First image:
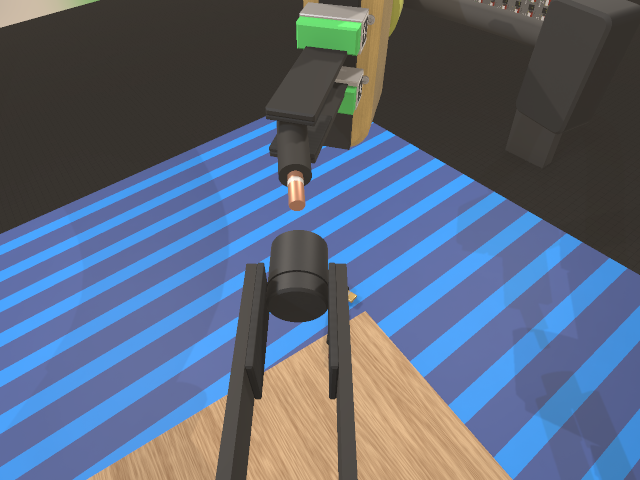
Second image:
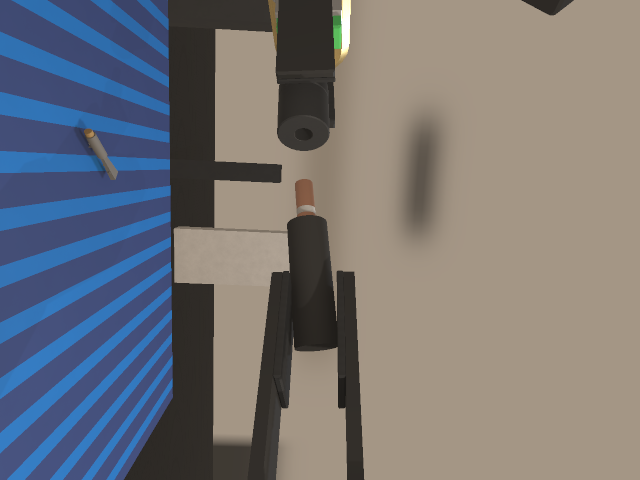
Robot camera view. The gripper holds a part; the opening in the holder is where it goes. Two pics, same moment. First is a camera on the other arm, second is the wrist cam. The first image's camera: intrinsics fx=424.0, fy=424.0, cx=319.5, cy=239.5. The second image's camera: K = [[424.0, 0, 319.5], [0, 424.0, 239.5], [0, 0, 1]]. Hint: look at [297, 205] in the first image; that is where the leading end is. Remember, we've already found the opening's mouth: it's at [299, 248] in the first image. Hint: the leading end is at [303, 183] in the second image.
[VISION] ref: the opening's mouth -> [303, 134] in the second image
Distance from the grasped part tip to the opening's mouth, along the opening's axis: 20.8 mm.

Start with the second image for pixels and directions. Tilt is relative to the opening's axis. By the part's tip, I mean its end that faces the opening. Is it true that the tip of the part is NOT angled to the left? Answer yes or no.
no

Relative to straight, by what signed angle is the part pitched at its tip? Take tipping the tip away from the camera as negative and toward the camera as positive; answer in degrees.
+4°

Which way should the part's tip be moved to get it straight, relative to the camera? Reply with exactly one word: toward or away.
away

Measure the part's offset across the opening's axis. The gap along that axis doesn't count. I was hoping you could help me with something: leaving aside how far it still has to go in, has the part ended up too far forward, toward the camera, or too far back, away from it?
back
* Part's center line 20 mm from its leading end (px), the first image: [294, 169]
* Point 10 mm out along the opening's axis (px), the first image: [300, 226]
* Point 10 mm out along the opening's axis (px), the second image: [303, 156]
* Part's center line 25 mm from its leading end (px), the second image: [308, 249]
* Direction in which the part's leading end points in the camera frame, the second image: [-0.08, -0.92, 0.39]
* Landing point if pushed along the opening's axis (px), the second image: [303, 137]
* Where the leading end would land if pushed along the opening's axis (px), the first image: [295, 248]
